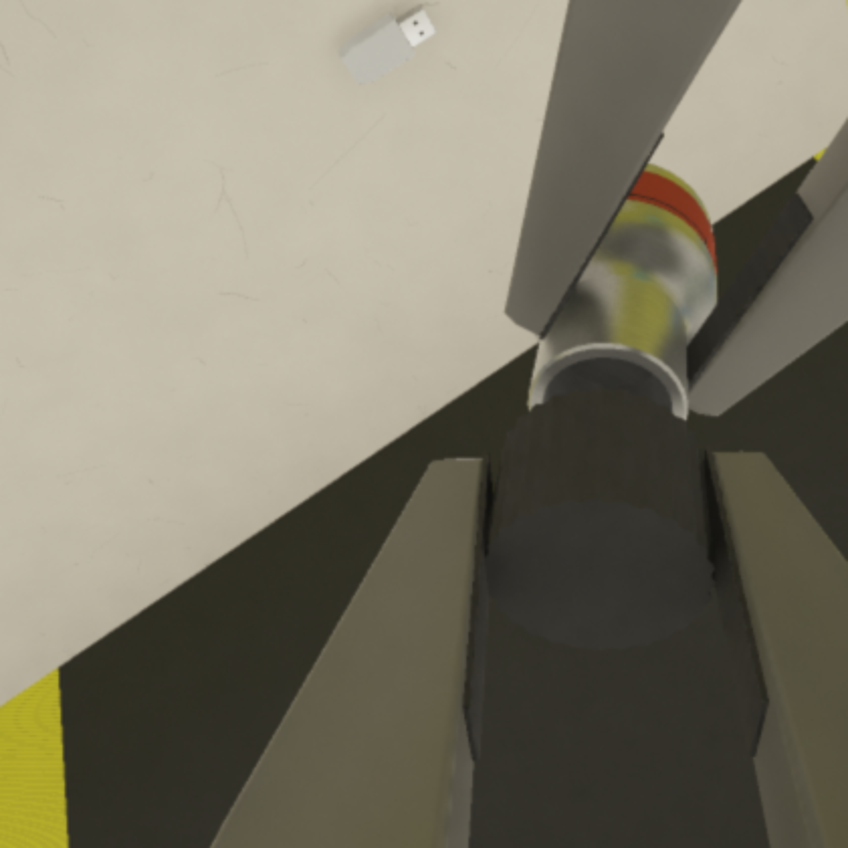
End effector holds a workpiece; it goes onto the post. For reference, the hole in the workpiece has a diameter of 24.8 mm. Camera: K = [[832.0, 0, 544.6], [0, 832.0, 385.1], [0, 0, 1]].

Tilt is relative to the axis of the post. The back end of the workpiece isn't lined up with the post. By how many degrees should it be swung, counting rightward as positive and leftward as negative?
-2.5°

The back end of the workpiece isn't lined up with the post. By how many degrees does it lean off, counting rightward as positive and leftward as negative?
+2.5°
